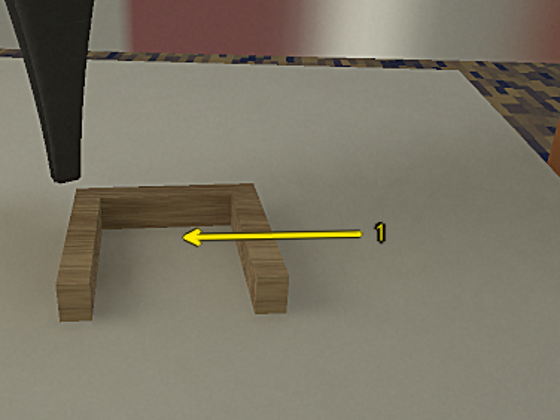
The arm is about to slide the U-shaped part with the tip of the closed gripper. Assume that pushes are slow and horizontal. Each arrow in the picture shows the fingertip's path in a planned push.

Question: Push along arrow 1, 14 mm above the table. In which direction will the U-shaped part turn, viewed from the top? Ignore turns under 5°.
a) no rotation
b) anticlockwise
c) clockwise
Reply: c
